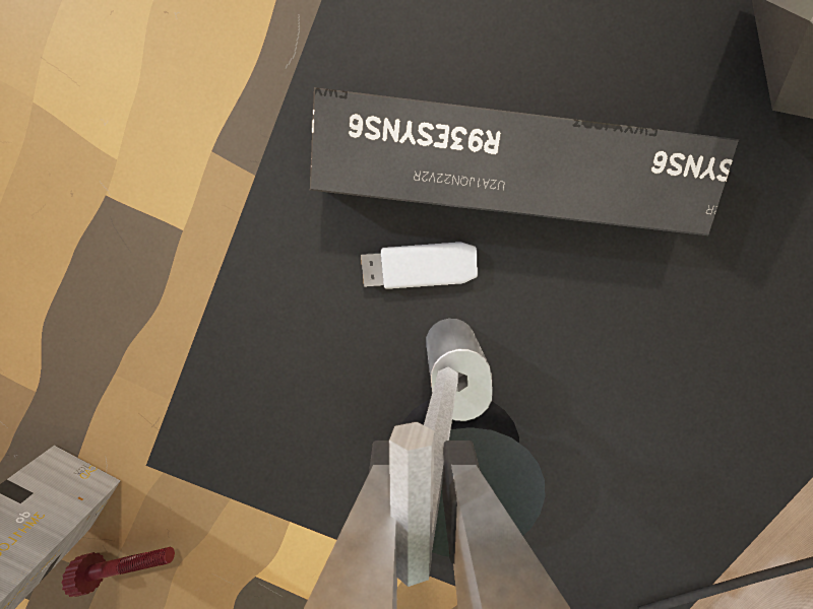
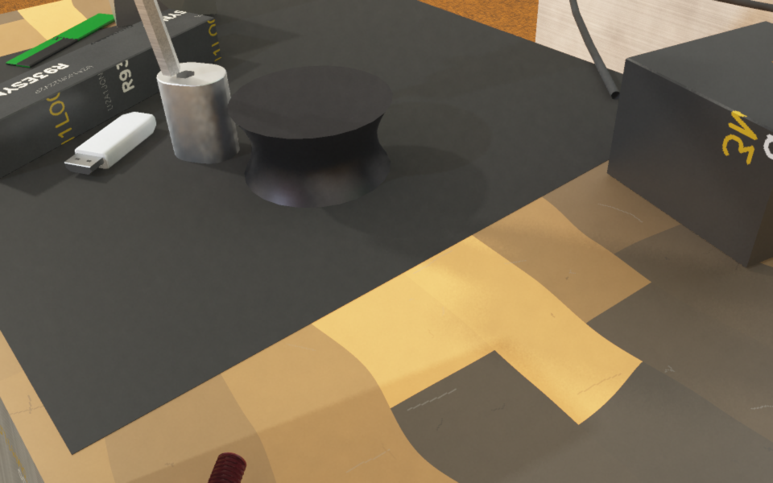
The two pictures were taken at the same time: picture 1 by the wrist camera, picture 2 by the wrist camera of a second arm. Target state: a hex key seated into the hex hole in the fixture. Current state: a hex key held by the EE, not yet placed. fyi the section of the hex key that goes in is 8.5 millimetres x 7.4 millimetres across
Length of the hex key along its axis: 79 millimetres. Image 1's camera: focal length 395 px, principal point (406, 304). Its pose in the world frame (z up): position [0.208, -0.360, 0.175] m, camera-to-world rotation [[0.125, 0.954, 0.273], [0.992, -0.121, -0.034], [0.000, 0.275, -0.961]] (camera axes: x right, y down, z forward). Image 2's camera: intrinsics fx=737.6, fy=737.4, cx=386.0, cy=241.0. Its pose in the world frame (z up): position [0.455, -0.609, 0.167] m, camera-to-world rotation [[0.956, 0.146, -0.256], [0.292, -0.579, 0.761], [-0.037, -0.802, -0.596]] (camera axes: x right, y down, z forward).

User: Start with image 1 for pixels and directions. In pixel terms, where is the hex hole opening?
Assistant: (457, 381)

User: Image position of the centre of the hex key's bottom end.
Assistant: (448, 376)

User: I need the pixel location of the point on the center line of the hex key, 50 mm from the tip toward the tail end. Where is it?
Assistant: (429, 465)

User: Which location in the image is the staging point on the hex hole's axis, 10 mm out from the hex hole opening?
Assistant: (461, 394)

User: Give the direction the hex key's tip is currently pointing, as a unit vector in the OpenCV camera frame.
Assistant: [0.19, -0.28, 0.94]

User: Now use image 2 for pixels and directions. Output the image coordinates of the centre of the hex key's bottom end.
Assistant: (172, 71)

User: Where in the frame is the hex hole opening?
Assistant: (185, 74)

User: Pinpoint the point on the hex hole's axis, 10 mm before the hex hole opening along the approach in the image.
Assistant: (180, 52)

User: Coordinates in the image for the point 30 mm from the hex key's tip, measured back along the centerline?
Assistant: (148, 8)

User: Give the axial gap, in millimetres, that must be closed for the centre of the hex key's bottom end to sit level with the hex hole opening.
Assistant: 2.4 mm

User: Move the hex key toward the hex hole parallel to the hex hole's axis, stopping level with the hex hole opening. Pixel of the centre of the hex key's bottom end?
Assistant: (173, 77)

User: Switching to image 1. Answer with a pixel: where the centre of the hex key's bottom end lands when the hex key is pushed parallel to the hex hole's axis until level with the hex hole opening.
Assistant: (447, 373)

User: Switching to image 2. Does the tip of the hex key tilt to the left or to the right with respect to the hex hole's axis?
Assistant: Right

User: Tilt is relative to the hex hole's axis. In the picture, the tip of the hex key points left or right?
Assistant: right

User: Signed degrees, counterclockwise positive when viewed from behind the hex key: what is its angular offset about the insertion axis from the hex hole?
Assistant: -7

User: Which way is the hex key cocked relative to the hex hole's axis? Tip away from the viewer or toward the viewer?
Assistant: Away

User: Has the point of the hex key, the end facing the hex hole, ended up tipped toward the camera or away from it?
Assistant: Away from it

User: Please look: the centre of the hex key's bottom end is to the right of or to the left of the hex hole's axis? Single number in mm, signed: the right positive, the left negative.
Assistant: -5.3

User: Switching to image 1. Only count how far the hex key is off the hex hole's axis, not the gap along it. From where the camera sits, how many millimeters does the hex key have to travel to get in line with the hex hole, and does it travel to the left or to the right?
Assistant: 3.1 mm, to the right

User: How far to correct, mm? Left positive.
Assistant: -3.1 mm

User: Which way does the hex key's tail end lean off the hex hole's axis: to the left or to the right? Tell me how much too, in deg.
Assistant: Left, 11 degrees

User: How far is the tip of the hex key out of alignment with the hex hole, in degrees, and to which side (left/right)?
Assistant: 11 degrees, right
